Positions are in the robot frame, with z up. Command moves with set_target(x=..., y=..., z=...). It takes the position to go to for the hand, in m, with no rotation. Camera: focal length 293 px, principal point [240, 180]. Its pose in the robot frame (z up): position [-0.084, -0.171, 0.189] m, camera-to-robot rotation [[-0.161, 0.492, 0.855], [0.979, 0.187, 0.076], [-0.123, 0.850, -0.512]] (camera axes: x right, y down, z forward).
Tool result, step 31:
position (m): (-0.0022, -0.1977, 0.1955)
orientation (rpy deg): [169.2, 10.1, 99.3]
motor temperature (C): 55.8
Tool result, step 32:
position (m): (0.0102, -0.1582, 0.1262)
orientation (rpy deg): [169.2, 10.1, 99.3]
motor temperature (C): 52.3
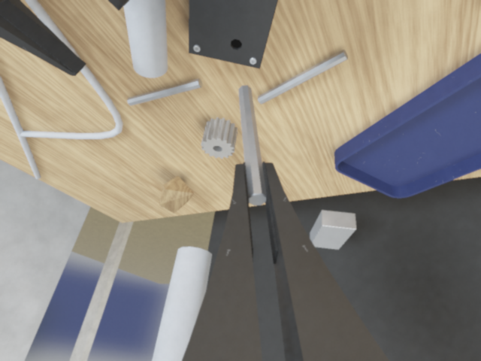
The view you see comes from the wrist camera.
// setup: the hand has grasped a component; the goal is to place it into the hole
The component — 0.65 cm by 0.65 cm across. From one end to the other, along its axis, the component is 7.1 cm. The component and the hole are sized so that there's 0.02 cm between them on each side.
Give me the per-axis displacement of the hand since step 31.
(0.0124, 0.0395, -0.0693)
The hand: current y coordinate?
-0.1582 m
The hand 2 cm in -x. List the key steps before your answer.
Now at (0.0102, -0.1582, 0.1262)
Move by (-0.0200, 0.0000, 0.0000)
x: 0.0102 - 0.0200 = -0.0098
y: -0.1582 + 0.0000 = -0.1582
z: 0.1262 + 0.0000 = 0.1262
Answer: set_target(x=-0.0098, y=-0.1582, z=0.1262)
